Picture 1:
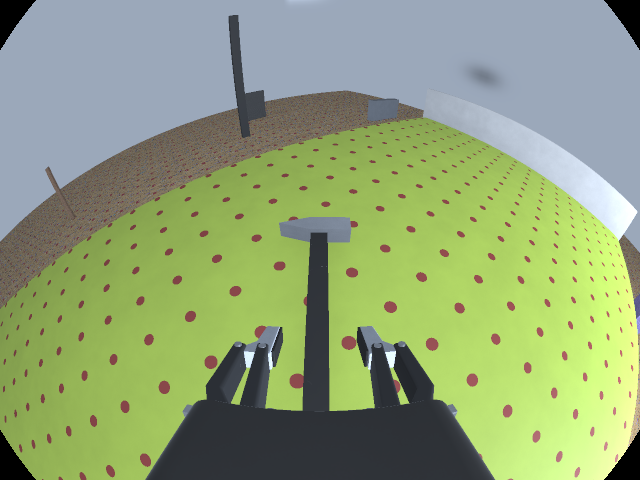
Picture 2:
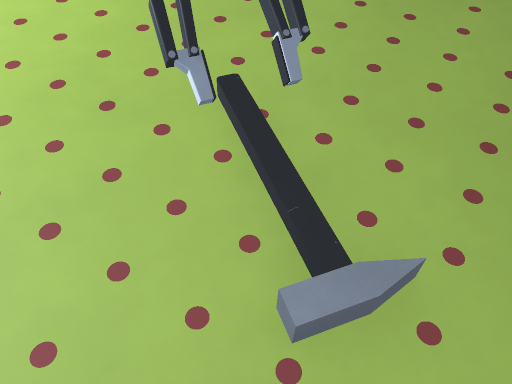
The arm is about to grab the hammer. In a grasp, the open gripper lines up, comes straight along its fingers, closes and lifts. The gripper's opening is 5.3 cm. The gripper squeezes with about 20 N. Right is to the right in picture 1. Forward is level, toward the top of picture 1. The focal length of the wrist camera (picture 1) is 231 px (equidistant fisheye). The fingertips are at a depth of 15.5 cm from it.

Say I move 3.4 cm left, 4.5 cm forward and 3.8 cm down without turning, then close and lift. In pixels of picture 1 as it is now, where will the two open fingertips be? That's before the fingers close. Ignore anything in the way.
(258, 304) and (312, 305)

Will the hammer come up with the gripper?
No.
